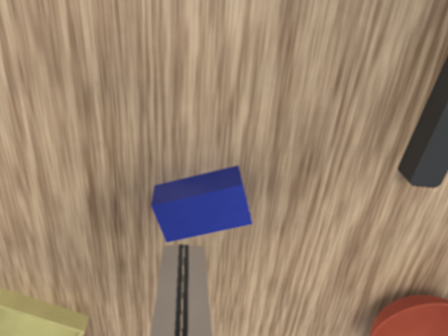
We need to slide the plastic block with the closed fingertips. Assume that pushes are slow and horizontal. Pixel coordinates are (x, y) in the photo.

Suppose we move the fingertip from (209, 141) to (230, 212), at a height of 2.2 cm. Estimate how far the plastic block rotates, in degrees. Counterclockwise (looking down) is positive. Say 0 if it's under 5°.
-37
